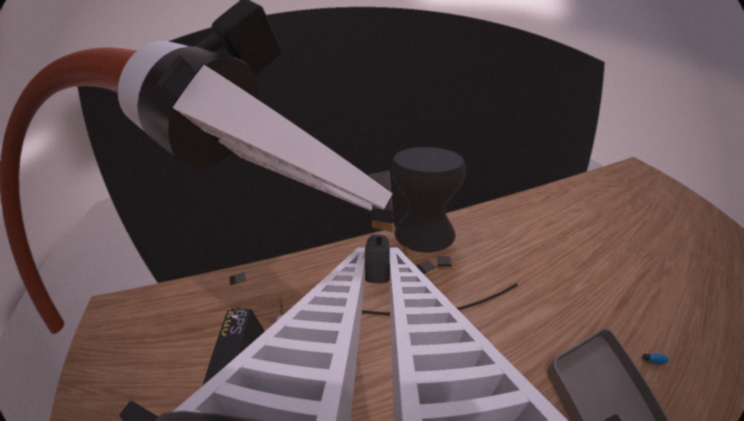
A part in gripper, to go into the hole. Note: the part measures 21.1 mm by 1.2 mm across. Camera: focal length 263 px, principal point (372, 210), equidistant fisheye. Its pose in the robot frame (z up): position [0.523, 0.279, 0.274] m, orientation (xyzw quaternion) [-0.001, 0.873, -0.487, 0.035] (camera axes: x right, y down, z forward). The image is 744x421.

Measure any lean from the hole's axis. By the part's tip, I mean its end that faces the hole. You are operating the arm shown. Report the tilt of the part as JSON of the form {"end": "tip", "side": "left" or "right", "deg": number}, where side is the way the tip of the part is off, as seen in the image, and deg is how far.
{"end": "tip", "side": "right", "deg": 5}
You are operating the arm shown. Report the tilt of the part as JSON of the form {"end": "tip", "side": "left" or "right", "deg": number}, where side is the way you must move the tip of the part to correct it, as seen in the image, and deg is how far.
{"end": "tip", "side": "left", "deg": 5}
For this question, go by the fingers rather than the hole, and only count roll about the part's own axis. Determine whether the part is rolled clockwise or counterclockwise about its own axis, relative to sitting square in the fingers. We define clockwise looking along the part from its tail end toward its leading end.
counterclockwise
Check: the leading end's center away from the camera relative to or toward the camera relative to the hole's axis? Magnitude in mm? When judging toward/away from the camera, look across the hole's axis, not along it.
Hard to tell from this view: somewhere between 9.0 mm toward and 2.0 mm away. A closer look or another angle would help.
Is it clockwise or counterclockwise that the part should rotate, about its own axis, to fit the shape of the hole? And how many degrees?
clockwise, 28°
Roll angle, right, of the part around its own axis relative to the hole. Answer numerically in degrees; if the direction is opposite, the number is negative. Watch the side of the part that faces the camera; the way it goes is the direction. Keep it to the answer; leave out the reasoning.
28
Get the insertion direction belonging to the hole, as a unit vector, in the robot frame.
[0.04, 0.44, -0.90]
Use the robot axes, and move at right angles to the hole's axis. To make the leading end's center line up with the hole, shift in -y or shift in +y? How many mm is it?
Unclear from this view: probably between 8.0 mm -y and 4.0 mm +y. A closer look or another angle would help.
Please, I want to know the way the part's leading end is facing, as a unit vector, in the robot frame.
[-0.04, 0.45, -0.89]
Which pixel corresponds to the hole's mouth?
(378, 240)
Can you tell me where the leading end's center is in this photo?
(382, 229)
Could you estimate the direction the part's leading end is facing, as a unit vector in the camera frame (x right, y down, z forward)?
[0.08, 0.99, 0.09]
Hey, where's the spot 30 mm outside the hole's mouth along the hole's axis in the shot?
(379, 180)
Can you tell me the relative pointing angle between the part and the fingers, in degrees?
57°
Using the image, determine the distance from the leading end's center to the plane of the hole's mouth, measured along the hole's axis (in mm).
6.1 mm
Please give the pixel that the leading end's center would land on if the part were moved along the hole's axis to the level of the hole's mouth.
(382, 241)
